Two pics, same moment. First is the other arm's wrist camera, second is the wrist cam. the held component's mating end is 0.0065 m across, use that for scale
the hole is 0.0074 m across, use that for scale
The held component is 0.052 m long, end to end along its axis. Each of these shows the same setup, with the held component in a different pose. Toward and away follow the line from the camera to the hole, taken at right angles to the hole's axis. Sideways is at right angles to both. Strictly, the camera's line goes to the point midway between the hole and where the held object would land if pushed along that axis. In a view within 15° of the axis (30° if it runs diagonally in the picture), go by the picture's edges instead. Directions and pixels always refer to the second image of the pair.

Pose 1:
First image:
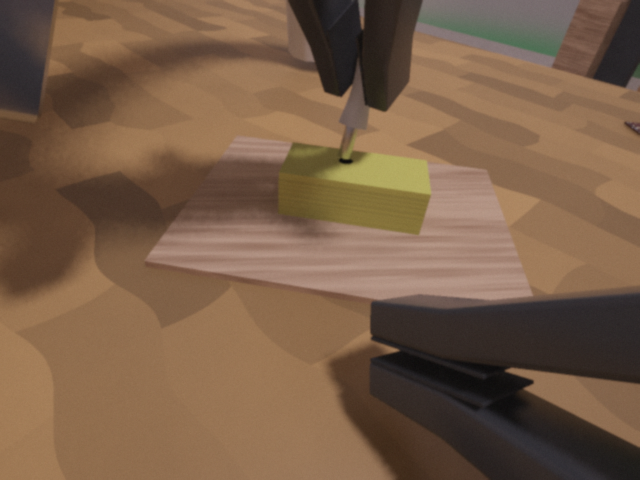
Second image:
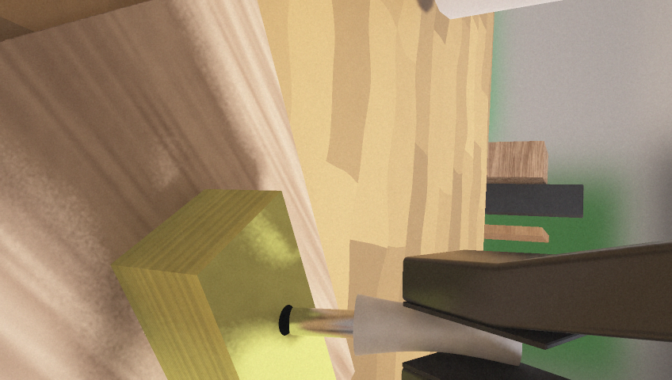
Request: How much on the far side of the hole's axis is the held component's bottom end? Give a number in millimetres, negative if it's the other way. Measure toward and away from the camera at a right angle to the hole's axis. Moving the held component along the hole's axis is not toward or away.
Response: -1.8
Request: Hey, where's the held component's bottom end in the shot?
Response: (292, 320)

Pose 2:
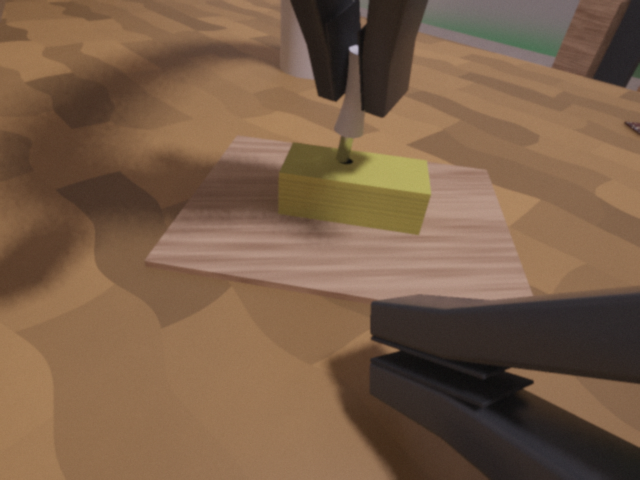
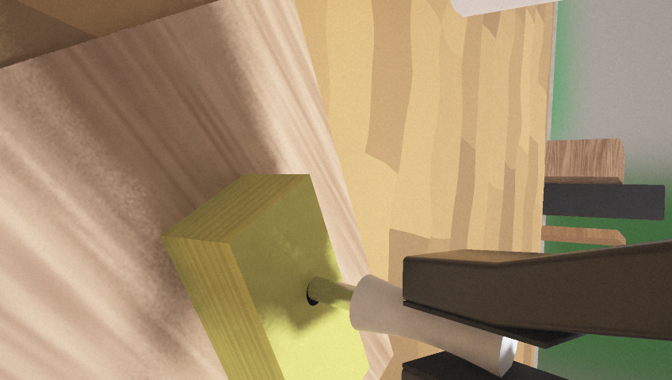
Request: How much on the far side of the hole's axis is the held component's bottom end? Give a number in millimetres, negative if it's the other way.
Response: -1.6
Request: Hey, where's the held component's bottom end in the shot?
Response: (314, 287)

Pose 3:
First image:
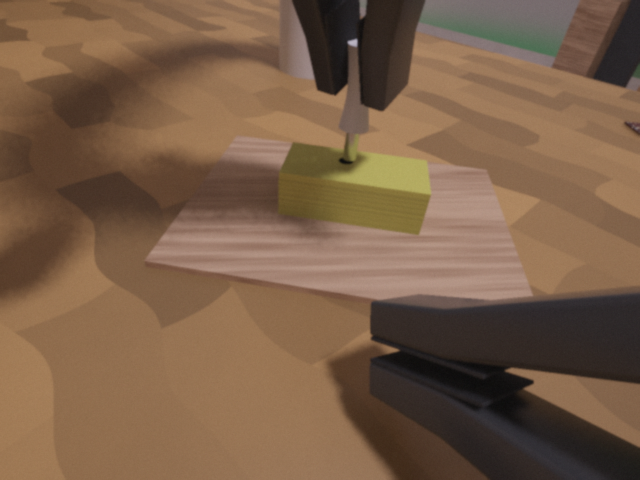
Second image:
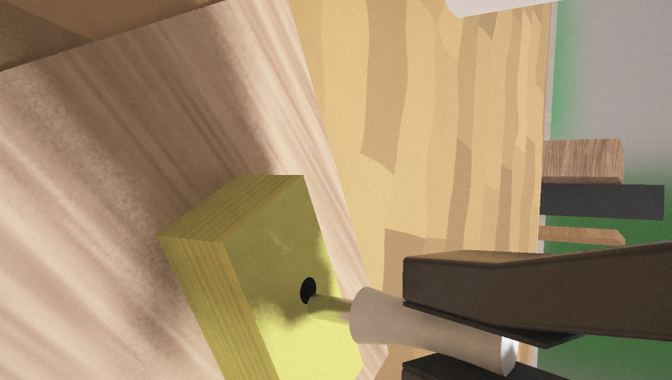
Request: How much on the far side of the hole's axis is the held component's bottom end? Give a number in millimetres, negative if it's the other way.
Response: -1.4
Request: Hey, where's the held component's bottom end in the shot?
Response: (313, 305)

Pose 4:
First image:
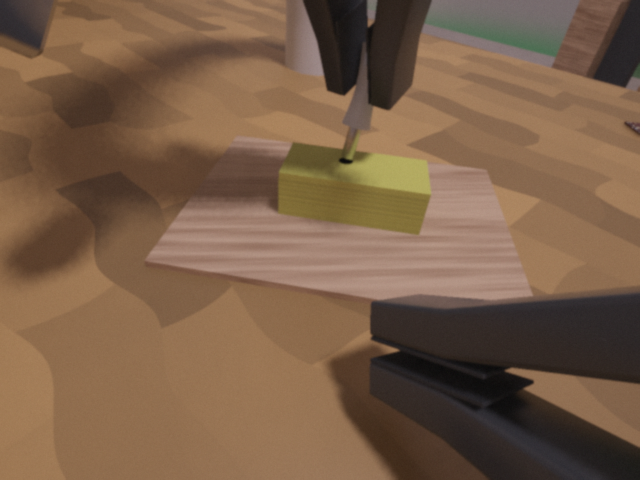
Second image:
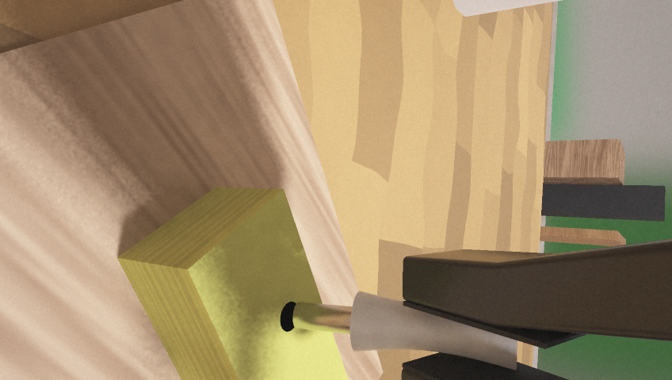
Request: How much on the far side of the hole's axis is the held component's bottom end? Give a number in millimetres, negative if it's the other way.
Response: 1.2
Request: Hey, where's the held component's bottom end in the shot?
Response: (297, 314)

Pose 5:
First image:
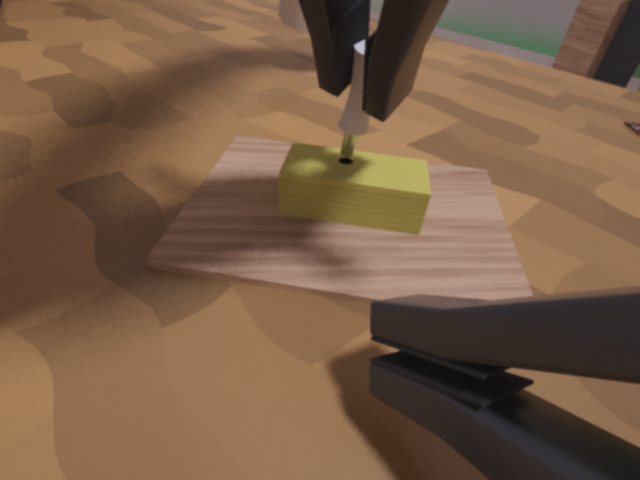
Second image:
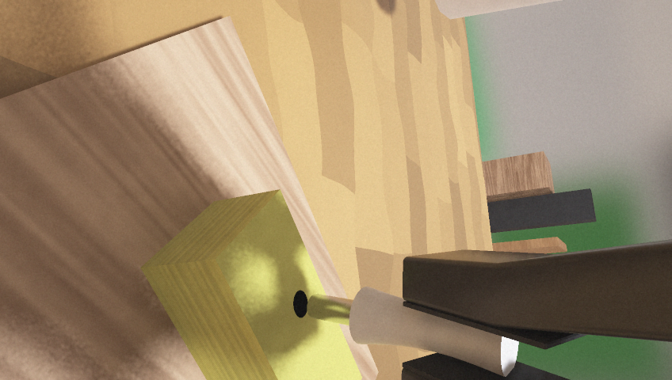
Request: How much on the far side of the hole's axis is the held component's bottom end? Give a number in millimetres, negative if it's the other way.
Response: -1.1
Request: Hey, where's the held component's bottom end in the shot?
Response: (313, 305)

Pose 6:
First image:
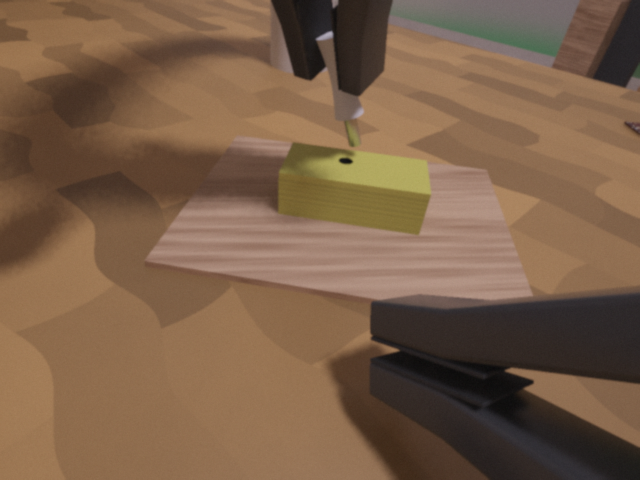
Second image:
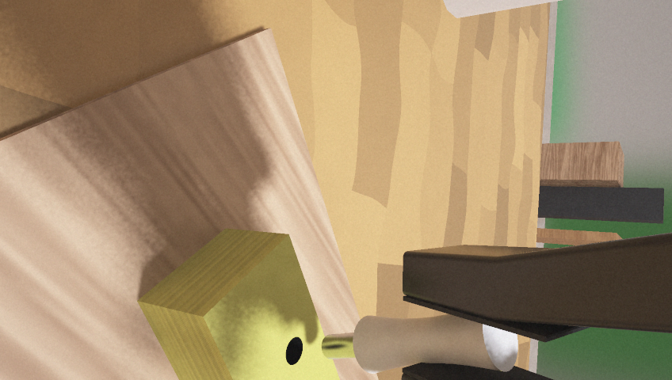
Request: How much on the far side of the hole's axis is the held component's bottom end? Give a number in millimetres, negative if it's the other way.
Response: 6.9
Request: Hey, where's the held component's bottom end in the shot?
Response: (329, 346)
